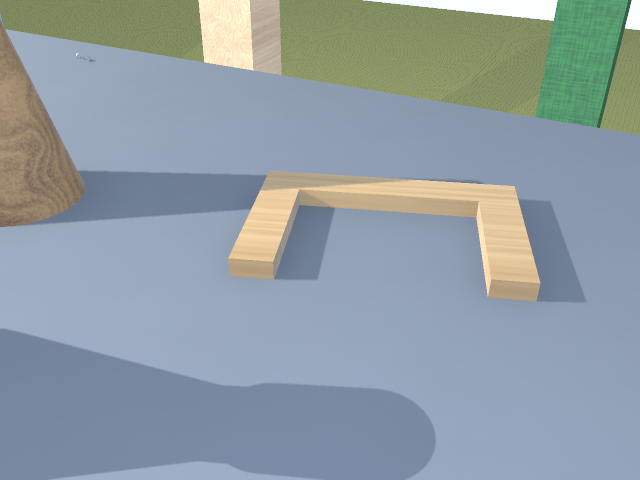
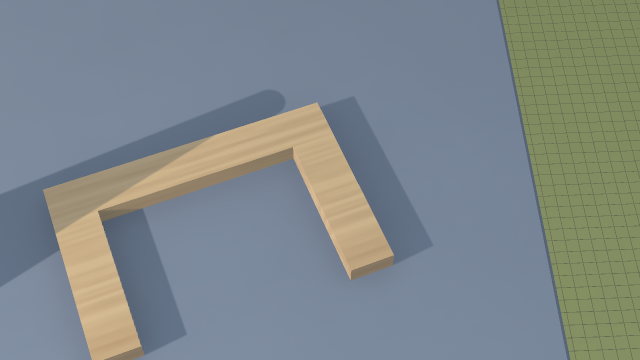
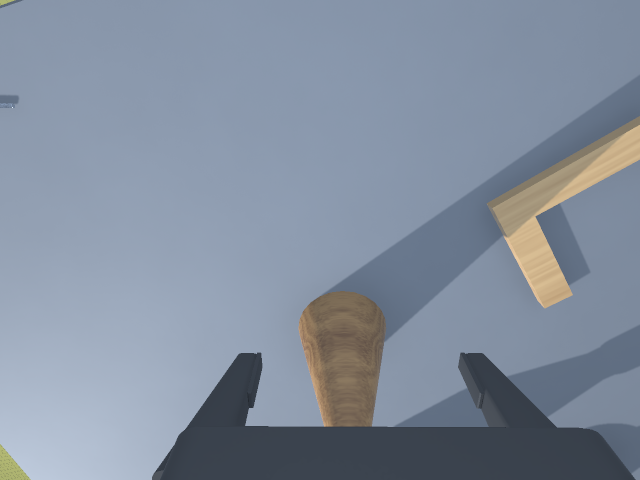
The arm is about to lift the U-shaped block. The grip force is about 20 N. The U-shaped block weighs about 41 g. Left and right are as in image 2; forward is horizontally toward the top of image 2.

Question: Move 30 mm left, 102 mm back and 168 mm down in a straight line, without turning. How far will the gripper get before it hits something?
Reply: About 124 mm
